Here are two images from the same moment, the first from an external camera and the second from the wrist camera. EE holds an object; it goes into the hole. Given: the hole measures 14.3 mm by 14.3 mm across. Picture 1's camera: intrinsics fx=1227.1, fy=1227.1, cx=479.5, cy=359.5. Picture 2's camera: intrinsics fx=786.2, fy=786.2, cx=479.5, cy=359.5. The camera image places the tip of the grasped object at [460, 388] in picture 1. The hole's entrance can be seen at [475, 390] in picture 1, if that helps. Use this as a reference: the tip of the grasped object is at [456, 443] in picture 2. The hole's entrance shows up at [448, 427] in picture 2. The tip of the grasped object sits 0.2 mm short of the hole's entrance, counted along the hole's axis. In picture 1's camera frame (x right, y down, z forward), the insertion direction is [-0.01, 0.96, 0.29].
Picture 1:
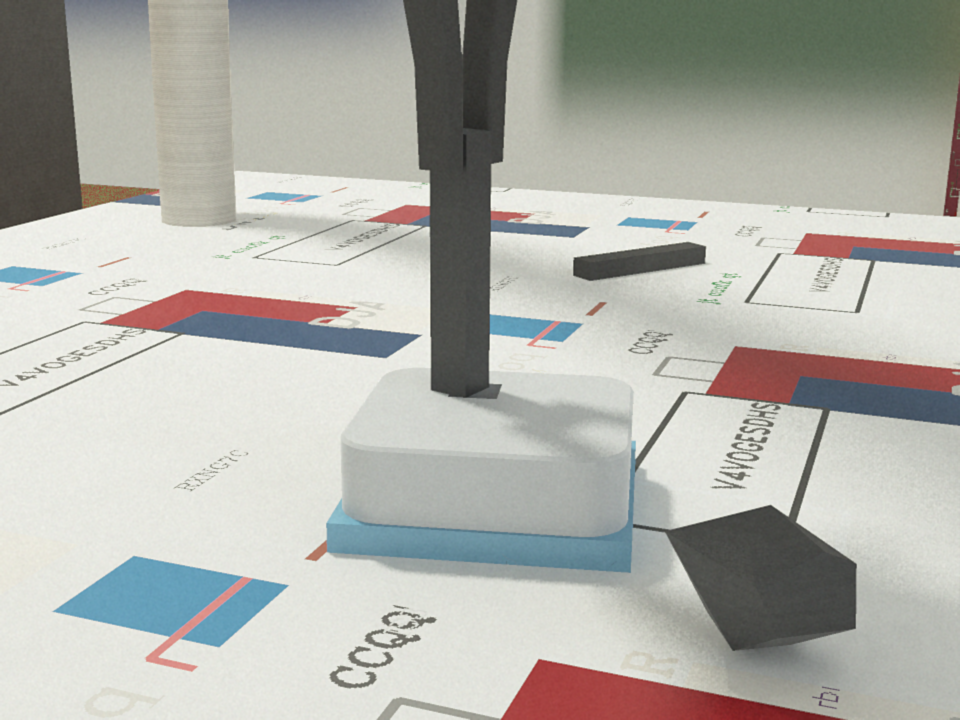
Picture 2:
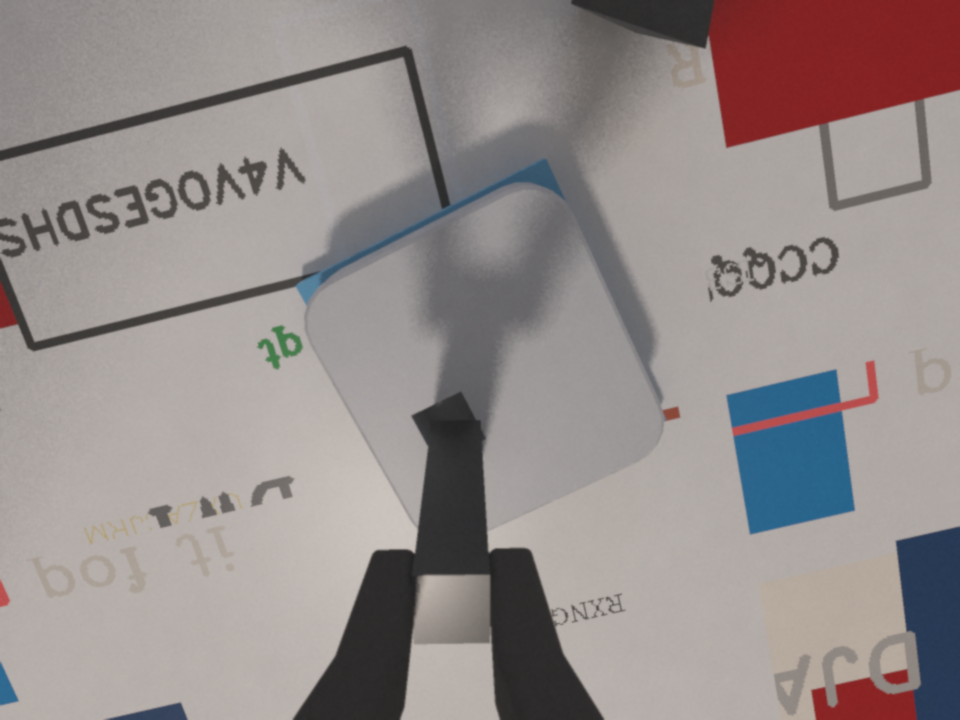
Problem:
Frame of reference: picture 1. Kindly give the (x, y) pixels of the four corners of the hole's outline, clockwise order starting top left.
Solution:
[455, 381], [502, 384], [496, 399], [447, 396]

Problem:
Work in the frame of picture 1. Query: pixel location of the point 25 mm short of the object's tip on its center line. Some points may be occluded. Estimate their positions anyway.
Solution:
[460, 307]

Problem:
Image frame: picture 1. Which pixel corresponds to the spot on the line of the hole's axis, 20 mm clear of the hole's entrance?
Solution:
[476, 325]

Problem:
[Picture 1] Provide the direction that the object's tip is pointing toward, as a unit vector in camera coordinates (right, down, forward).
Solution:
[-0.01, 0.96, 0.29]

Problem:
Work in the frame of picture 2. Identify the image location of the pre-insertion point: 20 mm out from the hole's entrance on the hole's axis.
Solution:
[447, 456]

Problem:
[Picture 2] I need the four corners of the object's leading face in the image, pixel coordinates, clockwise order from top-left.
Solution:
[431, 420], [480, 420], [480, 466], [432, 466]

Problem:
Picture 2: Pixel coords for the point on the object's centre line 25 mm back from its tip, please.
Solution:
[455, 483]

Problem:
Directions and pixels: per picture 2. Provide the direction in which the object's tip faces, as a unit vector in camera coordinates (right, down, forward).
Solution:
[-0.02, -0.25, 0.97]

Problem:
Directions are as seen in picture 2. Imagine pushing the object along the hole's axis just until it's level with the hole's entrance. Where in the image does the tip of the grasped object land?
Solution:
[456, 443]

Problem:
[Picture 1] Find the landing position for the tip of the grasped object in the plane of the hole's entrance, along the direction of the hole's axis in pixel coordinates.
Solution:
[460, 389]

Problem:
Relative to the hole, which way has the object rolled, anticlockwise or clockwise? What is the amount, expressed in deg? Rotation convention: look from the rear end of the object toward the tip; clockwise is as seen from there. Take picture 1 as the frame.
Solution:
26° clockwise

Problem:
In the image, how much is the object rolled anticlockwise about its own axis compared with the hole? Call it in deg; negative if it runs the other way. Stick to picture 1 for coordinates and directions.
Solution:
-26

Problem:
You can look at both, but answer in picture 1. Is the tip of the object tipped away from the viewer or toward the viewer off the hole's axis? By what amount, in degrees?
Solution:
0°

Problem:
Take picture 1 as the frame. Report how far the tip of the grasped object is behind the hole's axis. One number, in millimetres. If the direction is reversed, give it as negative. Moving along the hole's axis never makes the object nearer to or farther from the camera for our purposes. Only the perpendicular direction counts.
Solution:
0.9

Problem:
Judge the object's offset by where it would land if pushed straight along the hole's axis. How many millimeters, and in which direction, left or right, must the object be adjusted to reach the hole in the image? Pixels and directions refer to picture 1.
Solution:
4.6 mm, right

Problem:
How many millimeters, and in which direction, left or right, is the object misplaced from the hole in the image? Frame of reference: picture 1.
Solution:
4.6 mm, left
